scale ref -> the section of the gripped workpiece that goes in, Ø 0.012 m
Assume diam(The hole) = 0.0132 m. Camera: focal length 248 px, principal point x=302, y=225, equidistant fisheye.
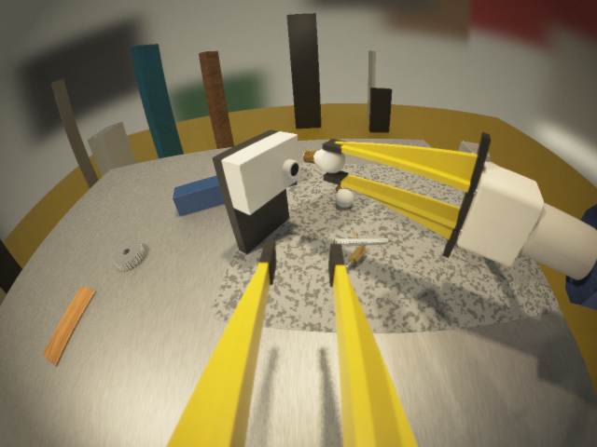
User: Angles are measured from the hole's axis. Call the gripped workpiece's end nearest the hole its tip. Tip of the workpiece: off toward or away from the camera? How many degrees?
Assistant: Toward, 4.9°

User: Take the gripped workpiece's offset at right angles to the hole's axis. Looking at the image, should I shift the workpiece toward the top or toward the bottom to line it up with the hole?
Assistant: Shift it toward the bottom of the image.

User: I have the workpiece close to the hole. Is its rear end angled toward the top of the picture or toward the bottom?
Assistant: Top

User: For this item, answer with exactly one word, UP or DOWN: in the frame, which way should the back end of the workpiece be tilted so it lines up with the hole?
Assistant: DOWN

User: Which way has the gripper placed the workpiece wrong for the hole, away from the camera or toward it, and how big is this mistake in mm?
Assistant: Toward the camera, 2.6 mm.

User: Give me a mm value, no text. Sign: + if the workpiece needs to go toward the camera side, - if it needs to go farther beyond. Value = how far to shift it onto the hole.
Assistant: -2.6

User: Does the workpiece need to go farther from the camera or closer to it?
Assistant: Farther from the camera, by 2.6 mm.
